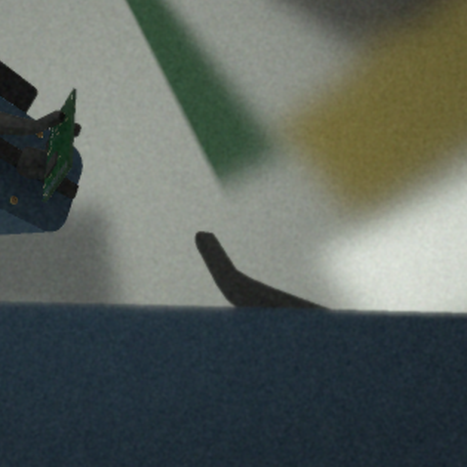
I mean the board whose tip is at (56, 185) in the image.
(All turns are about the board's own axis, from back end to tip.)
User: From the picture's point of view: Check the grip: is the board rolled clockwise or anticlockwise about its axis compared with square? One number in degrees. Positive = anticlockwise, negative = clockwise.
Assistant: 16
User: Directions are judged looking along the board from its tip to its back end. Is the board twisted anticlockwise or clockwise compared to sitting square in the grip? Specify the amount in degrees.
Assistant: Anticlockwise, 16°
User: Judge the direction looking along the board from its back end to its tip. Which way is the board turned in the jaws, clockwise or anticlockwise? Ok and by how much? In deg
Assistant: Clockwise, 16°
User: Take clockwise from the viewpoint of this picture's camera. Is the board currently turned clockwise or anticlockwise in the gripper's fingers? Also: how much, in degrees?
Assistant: Anticlockwise, 16°
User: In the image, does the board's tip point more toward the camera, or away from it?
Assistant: Toward
